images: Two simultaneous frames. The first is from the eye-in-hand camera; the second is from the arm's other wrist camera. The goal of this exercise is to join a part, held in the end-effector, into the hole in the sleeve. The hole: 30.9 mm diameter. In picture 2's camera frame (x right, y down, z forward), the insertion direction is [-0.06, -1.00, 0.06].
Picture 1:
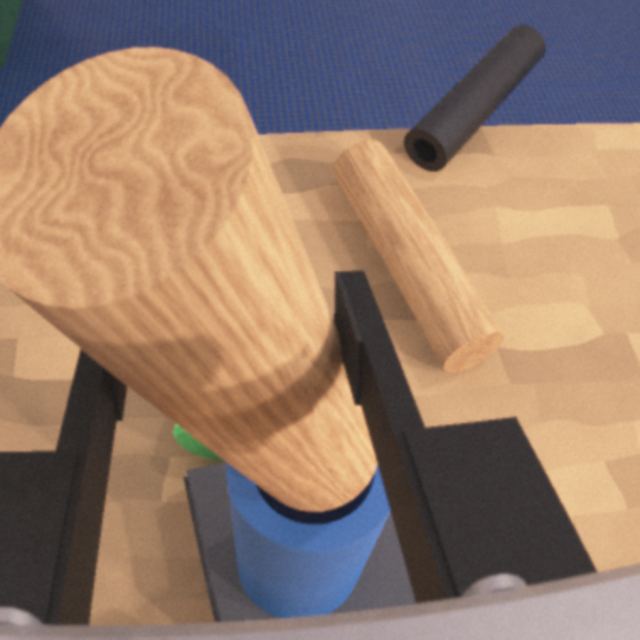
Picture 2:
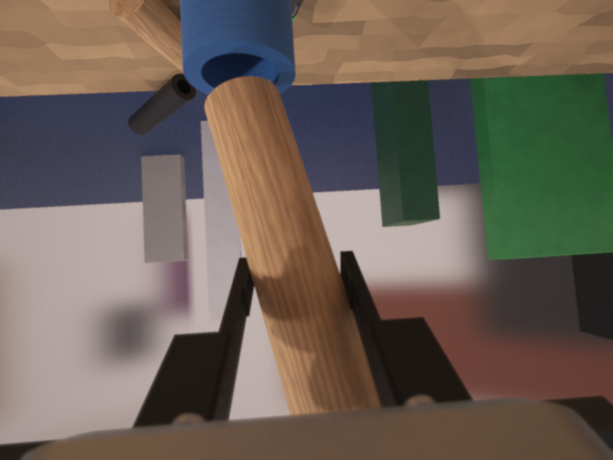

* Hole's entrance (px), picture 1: [314, 466]
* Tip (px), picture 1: [316, 449]
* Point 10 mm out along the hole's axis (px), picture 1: [316, 451]
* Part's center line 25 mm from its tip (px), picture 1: [296, 423]
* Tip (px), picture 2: [242, 103]
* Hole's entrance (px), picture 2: [241, 76]
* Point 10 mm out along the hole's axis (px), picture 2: [242, 100]
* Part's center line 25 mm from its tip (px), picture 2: [259, 158]
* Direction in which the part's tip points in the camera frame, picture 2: [-0.30, -0.93, 0.20]
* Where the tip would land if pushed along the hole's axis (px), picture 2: [241, 76]
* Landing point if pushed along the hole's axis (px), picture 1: [313, 466]
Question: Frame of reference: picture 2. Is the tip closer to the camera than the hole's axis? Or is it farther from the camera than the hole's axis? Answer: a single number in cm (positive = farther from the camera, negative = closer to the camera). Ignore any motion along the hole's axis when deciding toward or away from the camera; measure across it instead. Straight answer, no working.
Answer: +0.01
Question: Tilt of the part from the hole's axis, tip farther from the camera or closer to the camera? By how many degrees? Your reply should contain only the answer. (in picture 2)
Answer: 11° farther
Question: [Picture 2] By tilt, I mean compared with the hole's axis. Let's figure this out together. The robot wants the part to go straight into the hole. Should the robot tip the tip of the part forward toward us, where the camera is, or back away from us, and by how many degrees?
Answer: Forward toward us, 11 degrees.
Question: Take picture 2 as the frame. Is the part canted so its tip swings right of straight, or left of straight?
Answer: Left
